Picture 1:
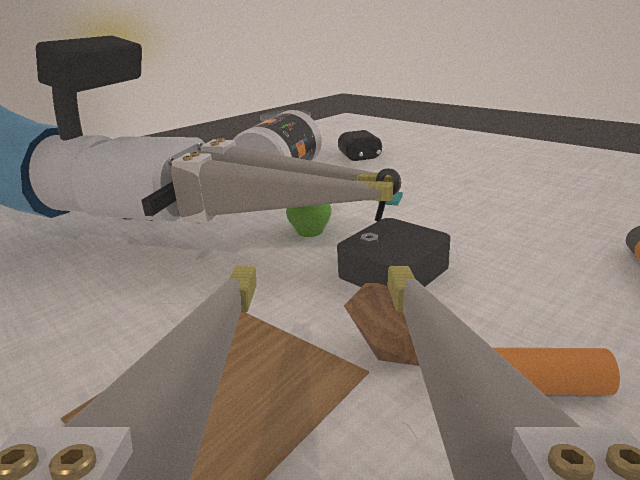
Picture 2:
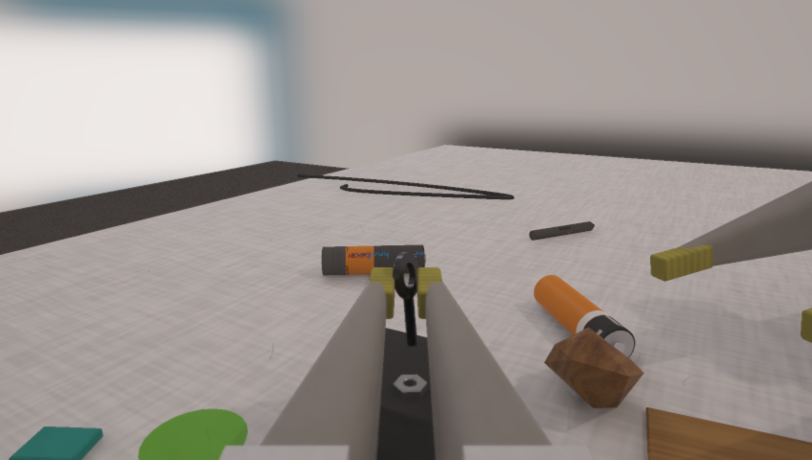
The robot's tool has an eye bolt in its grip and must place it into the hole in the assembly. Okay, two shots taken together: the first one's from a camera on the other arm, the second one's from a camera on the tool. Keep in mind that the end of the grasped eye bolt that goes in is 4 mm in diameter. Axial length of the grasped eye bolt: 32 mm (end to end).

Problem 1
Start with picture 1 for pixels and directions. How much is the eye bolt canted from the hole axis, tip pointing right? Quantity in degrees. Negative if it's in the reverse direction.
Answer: -15

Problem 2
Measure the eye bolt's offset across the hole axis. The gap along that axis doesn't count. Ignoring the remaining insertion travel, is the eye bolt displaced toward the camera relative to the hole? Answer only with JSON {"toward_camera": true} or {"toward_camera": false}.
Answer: {"toward_camera": true}

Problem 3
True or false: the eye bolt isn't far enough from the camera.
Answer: True

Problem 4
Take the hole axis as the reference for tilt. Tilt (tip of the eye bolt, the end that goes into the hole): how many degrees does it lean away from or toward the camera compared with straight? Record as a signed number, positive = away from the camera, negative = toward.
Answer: -2°

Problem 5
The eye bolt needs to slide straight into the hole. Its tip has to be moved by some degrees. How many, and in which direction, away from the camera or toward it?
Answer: 2 degrees, away from the camera.
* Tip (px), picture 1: (377, 220)
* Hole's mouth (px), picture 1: (369, 236)
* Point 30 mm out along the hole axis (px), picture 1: (368, 189)
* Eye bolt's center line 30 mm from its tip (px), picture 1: (391, 172)
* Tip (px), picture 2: (412, 345)
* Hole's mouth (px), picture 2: (410, 382)
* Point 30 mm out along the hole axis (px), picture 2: (410, 300)
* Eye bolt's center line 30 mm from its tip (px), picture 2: (405, 257)
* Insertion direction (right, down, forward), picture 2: [0.00, 0.96, 0.28]
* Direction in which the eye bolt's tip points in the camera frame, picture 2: [0.08, 1.00, 0.03]
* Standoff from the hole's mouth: 1.1 cm
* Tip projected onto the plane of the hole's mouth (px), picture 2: (412, 373)
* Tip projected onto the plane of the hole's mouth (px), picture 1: (377, 237)

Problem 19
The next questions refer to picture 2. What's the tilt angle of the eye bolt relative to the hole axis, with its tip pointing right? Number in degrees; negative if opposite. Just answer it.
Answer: +5

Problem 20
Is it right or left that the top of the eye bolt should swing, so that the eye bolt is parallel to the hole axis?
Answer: Right
